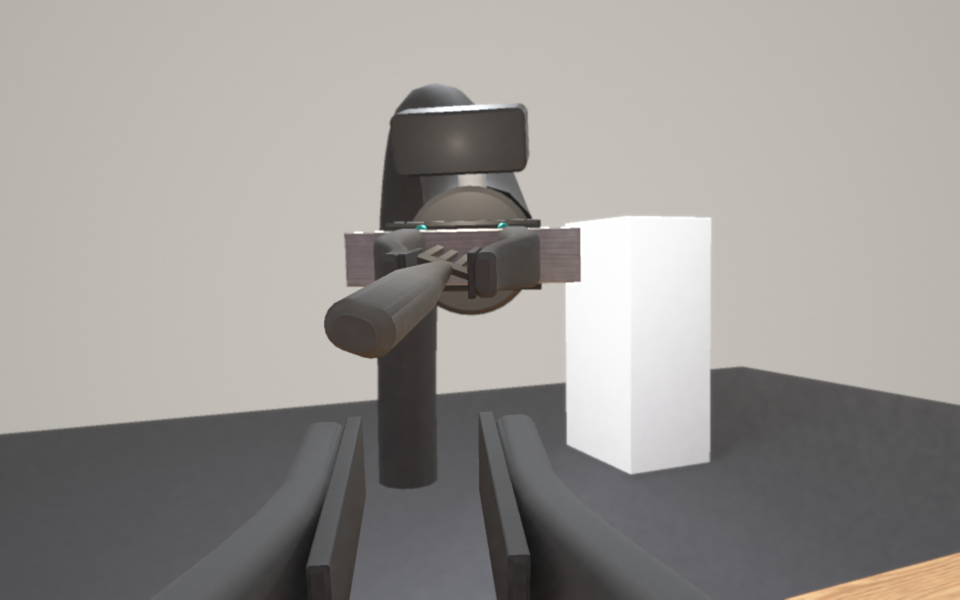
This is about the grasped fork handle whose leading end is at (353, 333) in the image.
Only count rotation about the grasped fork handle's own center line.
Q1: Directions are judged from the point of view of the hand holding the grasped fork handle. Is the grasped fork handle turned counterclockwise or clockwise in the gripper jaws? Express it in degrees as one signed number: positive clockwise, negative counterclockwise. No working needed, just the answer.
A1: -19.3
